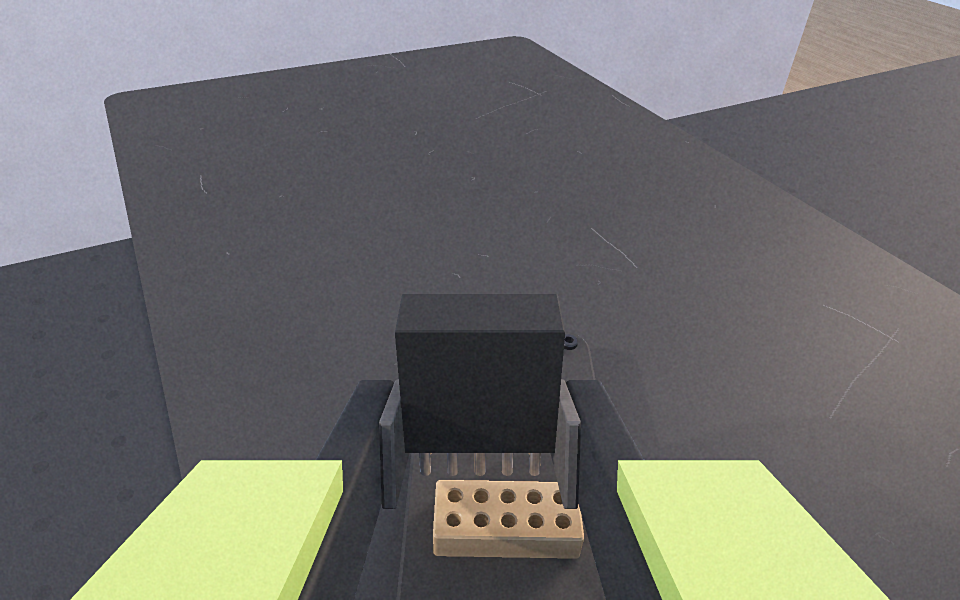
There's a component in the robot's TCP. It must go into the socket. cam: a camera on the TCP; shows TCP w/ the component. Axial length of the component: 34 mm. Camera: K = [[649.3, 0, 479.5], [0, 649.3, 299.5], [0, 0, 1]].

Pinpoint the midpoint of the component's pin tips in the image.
(479, 461)
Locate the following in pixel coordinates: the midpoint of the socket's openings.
(507, 508)
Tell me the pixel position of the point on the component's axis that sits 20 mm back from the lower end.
(479, 379)
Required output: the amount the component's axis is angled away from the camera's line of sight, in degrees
44
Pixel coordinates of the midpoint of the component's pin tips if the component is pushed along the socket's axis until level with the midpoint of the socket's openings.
(479, 480)
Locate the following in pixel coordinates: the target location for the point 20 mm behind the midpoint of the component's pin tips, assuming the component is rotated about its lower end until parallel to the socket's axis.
(483, 390)
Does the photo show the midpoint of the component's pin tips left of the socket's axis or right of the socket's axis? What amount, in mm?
6 mm left
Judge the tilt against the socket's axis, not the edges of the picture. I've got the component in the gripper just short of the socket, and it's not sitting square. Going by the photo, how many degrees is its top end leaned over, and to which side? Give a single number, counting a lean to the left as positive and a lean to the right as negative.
2°
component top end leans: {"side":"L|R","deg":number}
{"side":"L","deg":2}
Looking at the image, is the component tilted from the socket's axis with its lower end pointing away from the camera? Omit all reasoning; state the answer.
No
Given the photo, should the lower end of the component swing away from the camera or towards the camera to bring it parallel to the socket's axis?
Away
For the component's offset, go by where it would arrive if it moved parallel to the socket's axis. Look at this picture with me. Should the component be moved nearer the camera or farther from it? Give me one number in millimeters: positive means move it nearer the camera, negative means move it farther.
+6 mm
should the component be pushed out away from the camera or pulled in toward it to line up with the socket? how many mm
pulled in toward the camera, 6 mm
